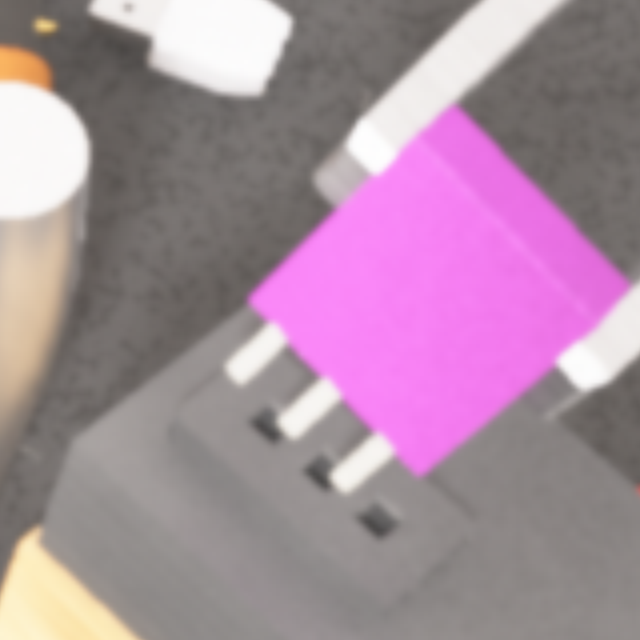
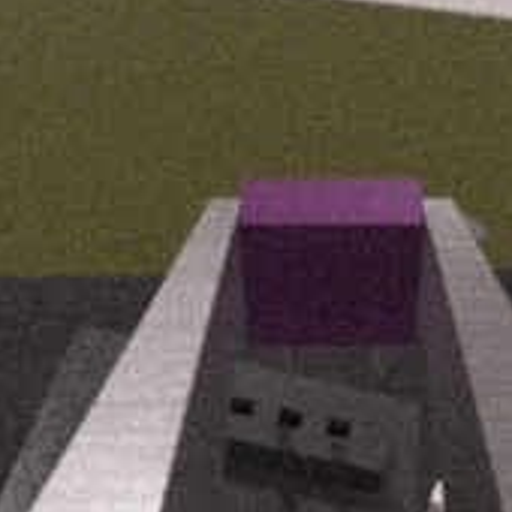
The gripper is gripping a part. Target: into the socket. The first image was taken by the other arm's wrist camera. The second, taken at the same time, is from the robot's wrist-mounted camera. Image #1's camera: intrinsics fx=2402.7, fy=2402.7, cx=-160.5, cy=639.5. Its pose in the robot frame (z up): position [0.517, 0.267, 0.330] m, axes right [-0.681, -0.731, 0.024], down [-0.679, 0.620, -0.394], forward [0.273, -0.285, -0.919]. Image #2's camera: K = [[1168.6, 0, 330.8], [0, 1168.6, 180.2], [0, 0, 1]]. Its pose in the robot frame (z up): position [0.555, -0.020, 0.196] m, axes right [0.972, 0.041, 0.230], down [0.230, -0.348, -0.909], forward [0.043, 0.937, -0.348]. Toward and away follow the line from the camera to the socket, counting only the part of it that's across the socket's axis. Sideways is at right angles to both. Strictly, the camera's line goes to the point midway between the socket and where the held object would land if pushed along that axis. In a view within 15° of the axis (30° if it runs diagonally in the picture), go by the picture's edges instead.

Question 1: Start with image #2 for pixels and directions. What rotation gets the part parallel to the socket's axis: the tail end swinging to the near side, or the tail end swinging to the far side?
Far side

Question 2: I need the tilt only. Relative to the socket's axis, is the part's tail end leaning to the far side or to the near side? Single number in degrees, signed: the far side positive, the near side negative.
-18

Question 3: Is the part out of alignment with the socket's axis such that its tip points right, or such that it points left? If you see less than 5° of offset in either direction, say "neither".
Right

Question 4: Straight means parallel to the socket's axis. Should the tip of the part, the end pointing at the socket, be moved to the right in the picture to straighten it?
No

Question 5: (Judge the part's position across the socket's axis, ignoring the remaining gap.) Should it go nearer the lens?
Yes

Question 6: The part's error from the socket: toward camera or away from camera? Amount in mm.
Away from camera, 4.9 mm.

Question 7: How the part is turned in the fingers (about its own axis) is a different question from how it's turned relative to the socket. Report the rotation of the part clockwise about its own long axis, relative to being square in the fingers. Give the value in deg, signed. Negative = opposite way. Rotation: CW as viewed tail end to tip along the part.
0

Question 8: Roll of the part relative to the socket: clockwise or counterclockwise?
Counterclockwise

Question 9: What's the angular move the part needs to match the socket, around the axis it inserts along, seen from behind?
6 degrees clockwise
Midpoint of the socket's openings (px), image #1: (325, 469)
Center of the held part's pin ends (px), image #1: (290, 424)
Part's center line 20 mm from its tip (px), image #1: (408, 317)
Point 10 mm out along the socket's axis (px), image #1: (352, 419)
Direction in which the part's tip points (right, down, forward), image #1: [-0.45, 0.47, 0.76]
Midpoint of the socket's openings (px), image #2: (291, 417)
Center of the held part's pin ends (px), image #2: (331, 365)
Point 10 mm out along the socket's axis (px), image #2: (304, 368)
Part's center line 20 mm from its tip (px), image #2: (331, 283)
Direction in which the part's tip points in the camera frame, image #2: [0.00, 0.72, 0.70]
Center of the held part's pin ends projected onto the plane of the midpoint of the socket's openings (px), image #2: (320, 405)
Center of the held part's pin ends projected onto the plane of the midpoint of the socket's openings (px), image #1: (269, 465)

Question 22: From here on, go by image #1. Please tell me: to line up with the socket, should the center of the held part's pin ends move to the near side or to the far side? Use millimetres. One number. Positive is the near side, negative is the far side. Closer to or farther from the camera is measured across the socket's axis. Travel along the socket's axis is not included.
-3.0
